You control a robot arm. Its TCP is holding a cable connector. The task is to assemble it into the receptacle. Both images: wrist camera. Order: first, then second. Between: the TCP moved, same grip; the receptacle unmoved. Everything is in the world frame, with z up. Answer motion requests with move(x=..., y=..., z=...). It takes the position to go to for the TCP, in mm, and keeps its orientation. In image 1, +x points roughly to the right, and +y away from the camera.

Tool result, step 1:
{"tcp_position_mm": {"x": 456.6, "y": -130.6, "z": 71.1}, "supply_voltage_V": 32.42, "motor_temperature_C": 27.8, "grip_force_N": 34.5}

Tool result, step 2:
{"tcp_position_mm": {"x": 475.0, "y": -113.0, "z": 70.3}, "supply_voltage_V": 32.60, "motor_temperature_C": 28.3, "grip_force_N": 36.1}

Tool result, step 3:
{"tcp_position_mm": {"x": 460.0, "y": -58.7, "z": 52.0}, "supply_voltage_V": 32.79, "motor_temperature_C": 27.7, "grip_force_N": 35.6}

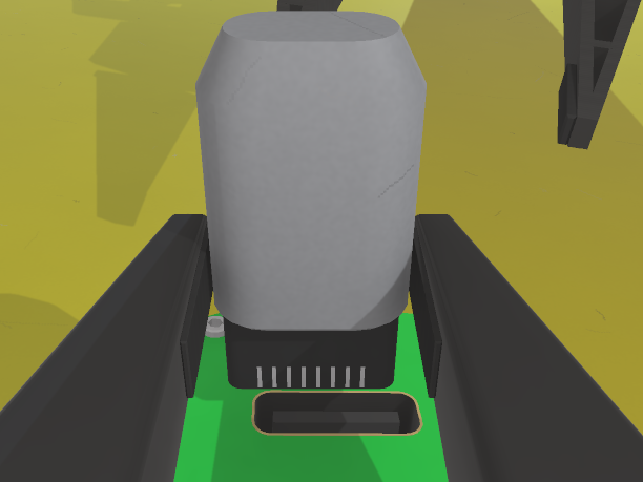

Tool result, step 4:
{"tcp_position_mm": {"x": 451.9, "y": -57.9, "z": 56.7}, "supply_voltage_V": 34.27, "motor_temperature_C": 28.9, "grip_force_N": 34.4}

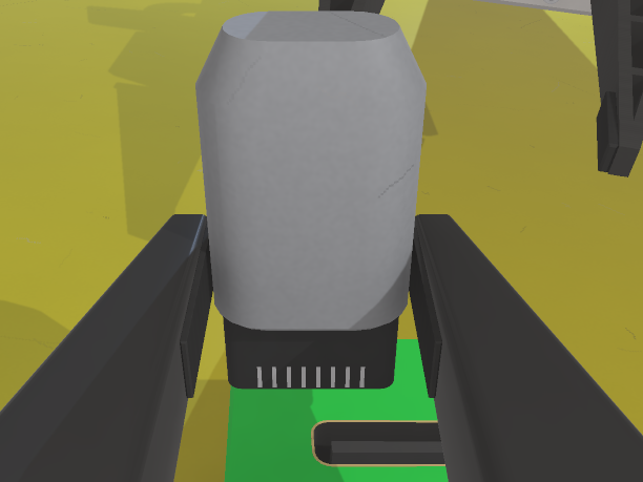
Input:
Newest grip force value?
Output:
34.4 N
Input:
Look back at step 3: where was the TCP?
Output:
{"x": 460.0, "y": -58.7, "z": 52.0}
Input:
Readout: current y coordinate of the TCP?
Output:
-57.9
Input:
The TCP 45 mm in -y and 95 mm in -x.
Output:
move(x=356.9, y=-102.9, z=56.7)
